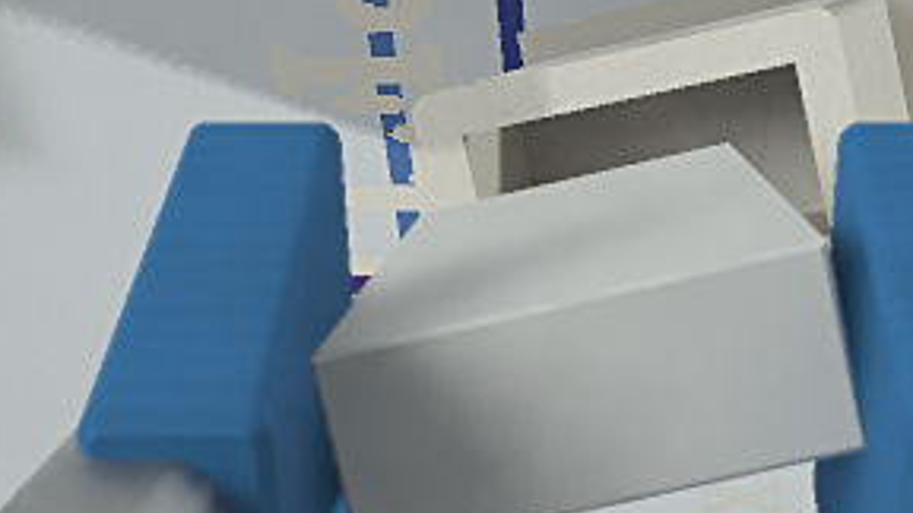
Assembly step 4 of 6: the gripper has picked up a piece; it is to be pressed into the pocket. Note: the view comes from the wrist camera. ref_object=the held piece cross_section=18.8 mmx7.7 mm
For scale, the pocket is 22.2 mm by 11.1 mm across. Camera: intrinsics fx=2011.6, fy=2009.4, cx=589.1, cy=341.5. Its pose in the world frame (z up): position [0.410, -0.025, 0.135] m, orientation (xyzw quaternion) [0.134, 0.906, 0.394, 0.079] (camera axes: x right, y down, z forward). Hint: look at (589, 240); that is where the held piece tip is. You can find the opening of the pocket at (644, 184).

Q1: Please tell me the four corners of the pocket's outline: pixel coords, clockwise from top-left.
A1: (461, 135), (795, 62), (831, 235), (500, 300)
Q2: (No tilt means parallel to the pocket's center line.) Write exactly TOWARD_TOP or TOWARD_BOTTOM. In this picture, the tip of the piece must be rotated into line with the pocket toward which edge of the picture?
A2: TOWARD_TOP
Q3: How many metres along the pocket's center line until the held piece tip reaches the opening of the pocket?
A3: Hard to tell from nearly end-on: probably 0.0000 to 0.0120 m. A look from the side would help.
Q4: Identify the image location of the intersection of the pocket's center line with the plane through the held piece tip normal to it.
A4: (615, 203)
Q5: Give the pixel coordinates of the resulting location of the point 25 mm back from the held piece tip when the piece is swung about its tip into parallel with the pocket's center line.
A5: (479, 318)
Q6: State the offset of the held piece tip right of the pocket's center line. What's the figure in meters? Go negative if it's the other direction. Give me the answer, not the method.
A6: -0.0016
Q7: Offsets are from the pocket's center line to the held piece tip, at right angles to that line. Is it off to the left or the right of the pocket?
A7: left
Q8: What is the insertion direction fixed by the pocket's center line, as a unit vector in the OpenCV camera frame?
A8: [0.21, -0.20, 0.96]
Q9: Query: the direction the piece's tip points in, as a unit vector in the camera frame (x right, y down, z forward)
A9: [0.00, -0.17, 0.99]
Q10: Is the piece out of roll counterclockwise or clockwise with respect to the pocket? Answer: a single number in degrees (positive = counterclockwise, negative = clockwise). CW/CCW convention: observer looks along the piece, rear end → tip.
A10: 0
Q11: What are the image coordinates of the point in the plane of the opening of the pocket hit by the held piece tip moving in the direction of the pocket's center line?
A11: (619, 218)
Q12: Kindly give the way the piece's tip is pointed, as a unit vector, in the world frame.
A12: [0.21, 0.57, -0.79]
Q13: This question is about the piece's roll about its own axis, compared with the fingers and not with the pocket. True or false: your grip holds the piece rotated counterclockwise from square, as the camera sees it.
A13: True
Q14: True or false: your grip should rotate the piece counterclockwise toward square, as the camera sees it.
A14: False
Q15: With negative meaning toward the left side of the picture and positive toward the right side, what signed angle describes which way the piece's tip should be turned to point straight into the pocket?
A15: +12°
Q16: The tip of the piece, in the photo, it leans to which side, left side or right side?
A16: left
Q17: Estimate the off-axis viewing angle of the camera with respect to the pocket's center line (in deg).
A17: 13
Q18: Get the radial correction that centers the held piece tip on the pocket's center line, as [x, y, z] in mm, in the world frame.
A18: [-2.1, -1.5, -1.1]
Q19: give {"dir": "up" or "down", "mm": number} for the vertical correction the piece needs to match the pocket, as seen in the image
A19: {"dir": "up", "mm": 2.3}
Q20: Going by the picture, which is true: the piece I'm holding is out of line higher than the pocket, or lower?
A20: lower
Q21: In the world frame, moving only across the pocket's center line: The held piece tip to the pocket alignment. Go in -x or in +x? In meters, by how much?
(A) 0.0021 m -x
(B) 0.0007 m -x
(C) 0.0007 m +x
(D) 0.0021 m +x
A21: A
